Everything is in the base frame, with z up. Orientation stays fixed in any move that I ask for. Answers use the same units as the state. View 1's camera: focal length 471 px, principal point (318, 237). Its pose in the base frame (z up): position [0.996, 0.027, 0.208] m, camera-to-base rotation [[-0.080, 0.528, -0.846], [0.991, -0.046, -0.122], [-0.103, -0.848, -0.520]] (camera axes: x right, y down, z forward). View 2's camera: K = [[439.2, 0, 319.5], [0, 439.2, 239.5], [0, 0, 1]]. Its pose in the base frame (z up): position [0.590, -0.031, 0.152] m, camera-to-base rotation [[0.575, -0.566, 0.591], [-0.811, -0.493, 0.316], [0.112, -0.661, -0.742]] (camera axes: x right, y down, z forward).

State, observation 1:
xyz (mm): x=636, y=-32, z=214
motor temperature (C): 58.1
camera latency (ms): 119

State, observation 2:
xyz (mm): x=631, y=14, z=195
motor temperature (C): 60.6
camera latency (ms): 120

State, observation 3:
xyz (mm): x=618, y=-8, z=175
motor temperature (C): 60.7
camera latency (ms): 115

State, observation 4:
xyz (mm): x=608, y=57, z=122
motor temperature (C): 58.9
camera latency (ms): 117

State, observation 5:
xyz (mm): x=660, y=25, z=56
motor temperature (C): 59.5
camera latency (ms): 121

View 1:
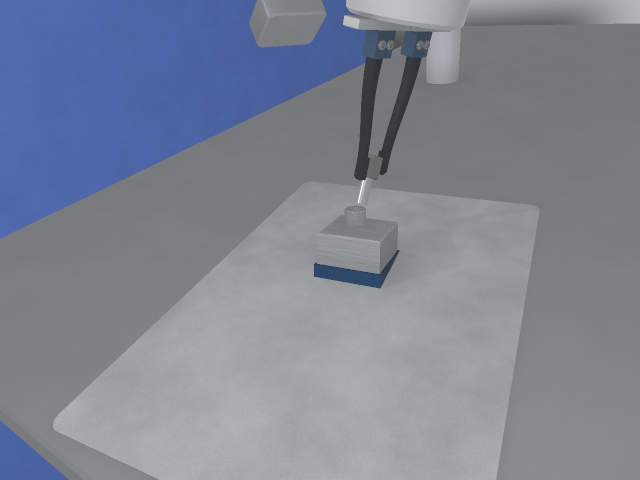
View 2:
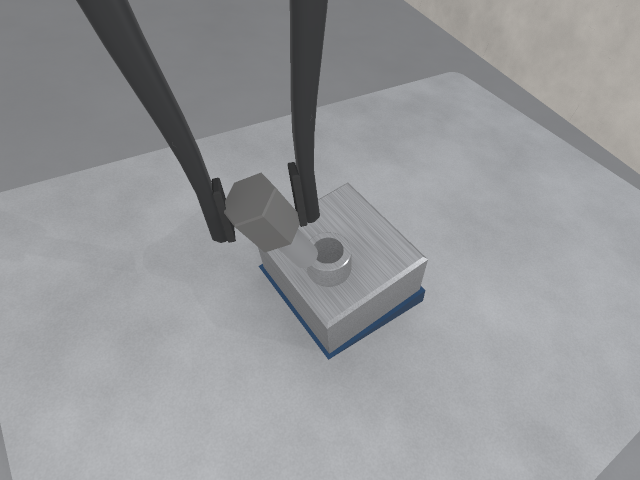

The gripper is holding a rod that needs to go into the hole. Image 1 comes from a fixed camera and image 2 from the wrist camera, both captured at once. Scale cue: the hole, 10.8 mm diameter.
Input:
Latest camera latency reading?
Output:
121 ms
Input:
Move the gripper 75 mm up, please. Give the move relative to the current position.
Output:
x=0, y=0, z=75
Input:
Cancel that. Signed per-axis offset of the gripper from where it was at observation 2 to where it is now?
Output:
x=29, y=11, z=-139
